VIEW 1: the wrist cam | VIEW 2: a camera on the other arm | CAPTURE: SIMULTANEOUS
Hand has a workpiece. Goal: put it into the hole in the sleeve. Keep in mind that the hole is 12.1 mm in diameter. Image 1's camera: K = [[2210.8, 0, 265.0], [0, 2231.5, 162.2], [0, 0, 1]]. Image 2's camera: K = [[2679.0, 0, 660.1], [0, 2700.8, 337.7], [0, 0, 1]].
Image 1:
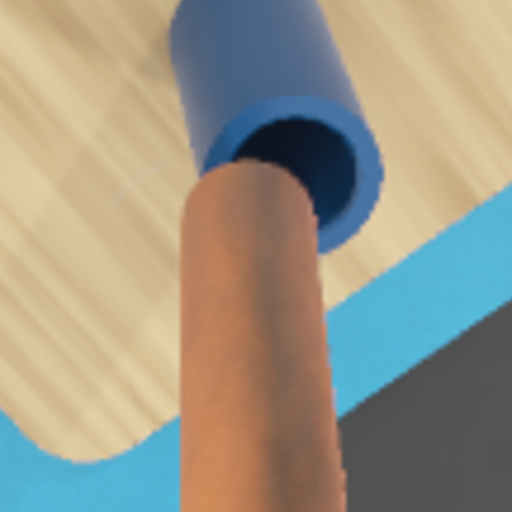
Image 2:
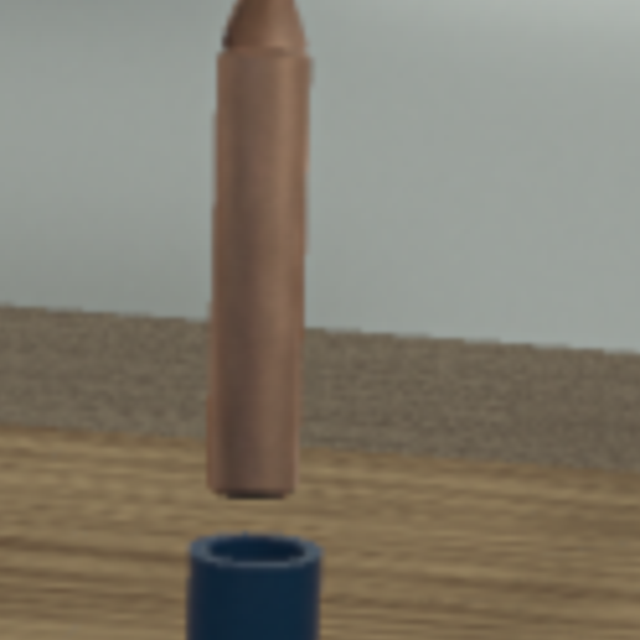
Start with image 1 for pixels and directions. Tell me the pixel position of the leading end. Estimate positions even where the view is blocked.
(247, 215)

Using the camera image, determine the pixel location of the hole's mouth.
(292, 180)

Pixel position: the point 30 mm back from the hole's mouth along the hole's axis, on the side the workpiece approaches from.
(344, 344)

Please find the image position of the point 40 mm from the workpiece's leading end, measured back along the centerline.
(260, 465)

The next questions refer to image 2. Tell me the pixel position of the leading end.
(251, 494)

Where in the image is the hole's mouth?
(255, 549)

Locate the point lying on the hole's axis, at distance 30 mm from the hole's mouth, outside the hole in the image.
(265, 314)

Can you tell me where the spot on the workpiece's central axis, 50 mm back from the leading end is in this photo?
(263, 98)

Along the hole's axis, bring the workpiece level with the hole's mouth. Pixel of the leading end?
(250, 539)

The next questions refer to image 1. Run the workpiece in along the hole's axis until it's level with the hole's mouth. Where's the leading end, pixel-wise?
(239, 186)

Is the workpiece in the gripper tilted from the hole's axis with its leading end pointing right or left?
Right

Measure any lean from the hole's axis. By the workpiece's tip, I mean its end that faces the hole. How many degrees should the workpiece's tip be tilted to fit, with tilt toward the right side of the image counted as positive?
-5°

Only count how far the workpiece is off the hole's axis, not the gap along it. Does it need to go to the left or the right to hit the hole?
right

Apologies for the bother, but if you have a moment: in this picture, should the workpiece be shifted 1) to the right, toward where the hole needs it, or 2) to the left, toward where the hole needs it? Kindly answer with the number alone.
1

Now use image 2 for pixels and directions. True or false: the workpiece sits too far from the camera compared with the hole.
True

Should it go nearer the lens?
Yes
